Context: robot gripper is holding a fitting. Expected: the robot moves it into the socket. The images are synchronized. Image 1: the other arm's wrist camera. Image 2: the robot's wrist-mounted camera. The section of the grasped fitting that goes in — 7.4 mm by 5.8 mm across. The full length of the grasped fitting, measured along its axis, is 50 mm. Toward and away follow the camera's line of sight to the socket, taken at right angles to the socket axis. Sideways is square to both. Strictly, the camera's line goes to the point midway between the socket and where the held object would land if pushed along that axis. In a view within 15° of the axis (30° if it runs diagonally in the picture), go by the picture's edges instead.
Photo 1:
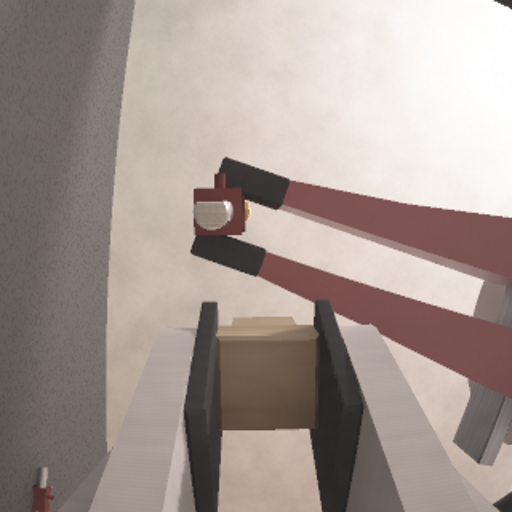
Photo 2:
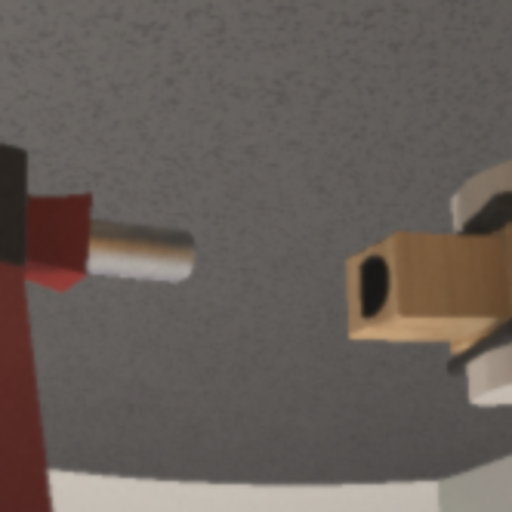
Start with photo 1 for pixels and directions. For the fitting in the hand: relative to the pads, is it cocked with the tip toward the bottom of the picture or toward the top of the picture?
Down
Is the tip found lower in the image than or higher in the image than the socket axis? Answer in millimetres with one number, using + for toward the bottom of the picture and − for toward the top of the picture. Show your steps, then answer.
Tip at x=210, y=211, socket at x=262, y=344
Gap along the axis ≈ 11.9 mm
Pushed straight in, it lands at x=205, y=208
Its miss has a component of 137.0 px toward the top of the picture
Scale that way ≈ 5.61 px/mm
Offset = 137.0 / 5.61 = 24.4 mm
Answer: -24.4
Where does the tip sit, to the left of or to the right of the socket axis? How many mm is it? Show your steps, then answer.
Tip at x=210, y=211, socket at x=262, y=344
Gap along the axis ≈ 11.9 mm
Pushed straight in, it lands at x=205, y=208
Its miss has a component of 57.9 px to the left
Scale that way ≈ 5.67 px/mm
Offset = 57.9 / 5.67 = 10.2 mm
Answer: Left, 10.2 mm
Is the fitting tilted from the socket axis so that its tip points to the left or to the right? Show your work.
Tip at x=210, y=211
30 mm back along its center line: x=223, y=211
If it were straight, that would be at x=219, y=216
The difference has a component of 3.9 px to the right
At about 3.8 px/mm, that's 3.9 / 3.8 = 1.0 mm
Its back end leans asin(1.0 / 30) = 2° that way, so its tip points to the left
Answer: Left
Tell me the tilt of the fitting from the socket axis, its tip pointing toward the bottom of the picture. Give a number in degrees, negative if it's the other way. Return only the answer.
3
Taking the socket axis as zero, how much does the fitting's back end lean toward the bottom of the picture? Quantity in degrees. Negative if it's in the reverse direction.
-3
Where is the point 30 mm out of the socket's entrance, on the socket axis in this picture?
x=259, y=316
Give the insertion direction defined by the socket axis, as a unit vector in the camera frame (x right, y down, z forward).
[0.01, -0.12, -0.99]
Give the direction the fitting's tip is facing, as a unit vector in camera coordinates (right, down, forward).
[-0.02, -0.07, -1.00]
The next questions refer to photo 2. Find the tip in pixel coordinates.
x=185, y=255
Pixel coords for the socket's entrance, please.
x=370, y=286
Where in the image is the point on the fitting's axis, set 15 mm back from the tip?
x=75, y=244
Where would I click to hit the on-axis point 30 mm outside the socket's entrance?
x=122, y=260
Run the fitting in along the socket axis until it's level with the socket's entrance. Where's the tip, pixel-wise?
x=265, y=265
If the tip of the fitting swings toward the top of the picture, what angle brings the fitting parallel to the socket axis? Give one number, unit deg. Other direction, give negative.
-3
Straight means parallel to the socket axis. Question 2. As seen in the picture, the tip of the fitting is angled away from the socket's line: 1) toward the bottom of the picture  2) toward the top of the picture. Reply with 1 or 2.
2
